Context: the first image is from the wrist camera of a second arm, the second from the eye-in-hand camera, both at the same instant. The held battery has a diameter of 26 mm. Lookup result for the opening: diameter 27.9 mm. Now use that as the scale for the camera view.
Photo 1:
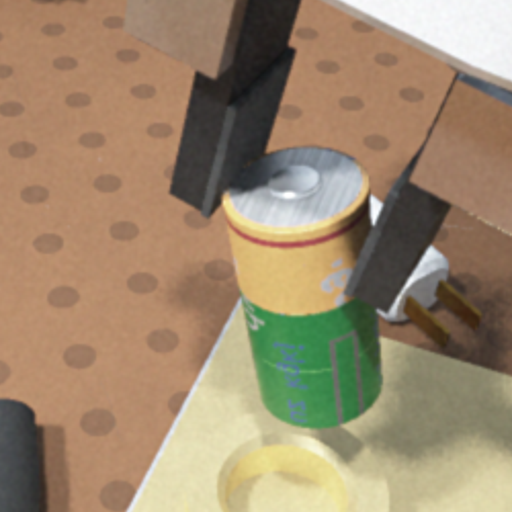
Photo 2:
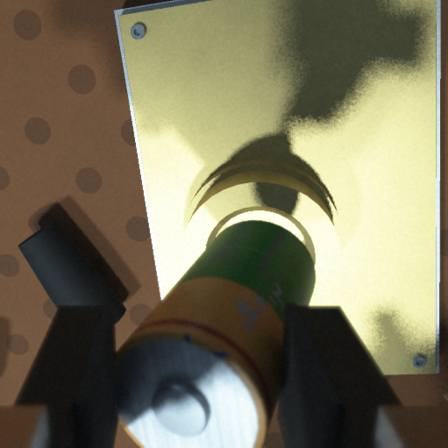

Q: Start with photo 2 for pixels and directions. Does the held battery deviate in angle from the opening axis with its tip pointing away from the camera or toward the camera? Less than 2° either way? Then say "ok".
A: ok
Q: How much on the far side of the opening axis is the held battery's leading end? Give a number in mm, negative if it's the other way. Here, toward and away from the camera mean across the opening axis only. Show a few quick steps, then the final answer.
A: Photo 2: tip at (259, 271), opening at (259, 258)
Photo 1: tip at (320, 383), opening at (287, 489)
Let g be the gap along the axis, d the offset away from photo 2's camera, and s the offset to the right in photo 2
s ≈ 0.3 mm
In photo 2 it looks 3.0 mm out along the axis: 0.39 g + 0.92 d = 3.0
In photo 1 it looks 23.0 mm out along the axis: 0.57 g - 0.78 d - 0.26 s = 23.0
Solving: g = 28.4 mm, d = -8.8 mm
So: -8.8
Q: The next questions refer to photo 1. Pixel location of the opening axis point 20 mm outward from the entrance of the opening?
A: (296, 436)
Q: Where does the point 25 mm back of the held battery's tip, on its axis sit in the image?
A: (308, 293)
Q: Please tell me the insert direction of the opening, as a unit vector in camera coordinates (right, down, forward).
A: [-0.05, 0.66, 0.75]
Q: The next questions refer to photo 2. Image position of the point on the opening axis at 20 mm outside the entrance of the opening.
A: (257, 289)
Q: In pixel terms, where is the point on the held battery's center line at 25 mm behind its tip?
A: (229, 324)
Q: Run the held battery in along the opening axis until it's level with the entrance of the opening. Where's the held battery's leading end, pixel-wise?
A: (261, 229)
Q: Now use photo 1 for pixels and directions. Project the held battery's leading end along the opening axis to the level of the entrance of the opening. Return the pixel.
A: (305, 462)
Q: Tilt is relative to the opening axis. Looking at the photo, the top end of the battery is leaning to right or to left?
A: left
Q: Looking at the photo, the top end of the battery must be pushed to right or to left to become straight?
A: right
